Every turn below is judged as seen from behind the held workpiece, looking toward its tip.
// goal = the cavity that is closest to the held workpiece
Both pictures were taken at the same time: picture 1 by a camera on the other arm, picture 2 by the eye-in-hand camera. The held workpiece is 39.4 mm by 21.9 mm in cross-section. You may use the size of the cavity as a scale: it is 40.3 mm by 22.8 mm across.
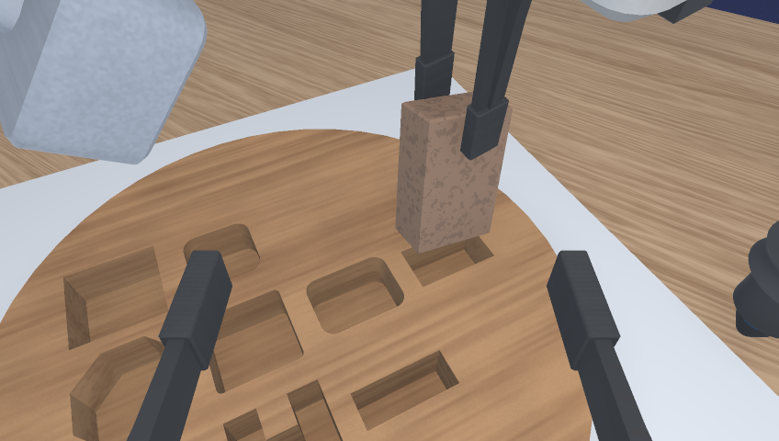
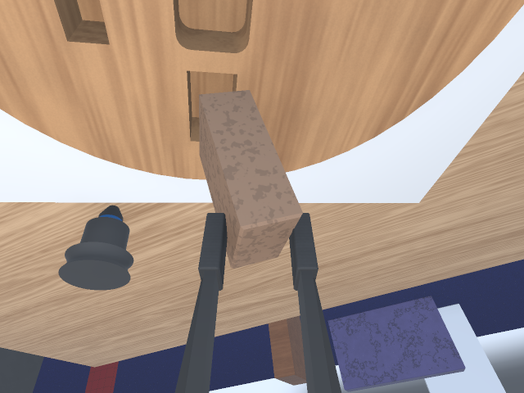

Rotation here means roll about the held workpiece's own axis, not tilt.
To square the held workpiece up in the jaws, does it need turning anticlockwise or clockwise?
Anticlockwise
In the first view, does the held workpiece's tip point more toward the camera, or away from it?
Away
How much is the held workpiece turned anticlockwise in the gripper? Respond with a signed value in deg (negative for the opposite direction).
-9
